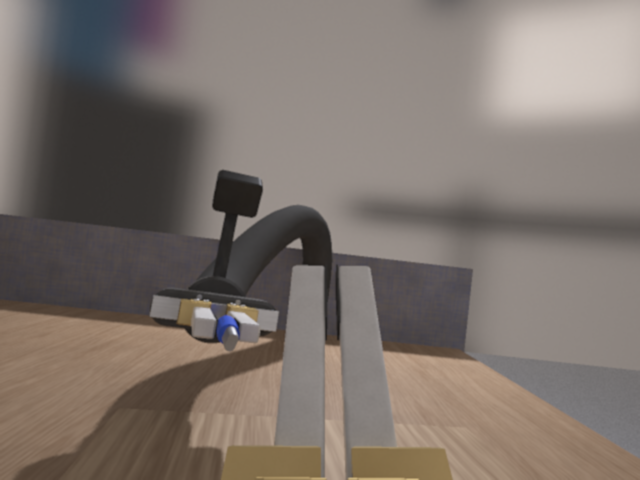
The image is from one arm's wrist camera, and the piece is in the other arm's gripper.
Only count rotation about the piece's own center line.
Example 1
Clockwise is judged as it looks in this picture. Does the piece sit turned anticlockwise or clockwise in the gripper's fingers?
Clockwise

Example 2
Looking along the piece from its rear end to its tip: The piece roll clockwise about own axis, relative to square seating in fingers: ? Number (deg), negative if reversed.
-15.5

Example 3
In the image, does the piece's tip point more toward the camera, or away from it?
Toward

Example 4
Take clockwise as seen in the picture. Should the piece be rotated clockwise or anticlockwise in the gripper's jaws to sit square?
Anticlockwise

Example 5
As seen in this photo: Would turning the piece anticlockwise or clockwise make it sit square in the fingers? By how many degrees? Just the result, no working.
Anticlockwise, 15.5°
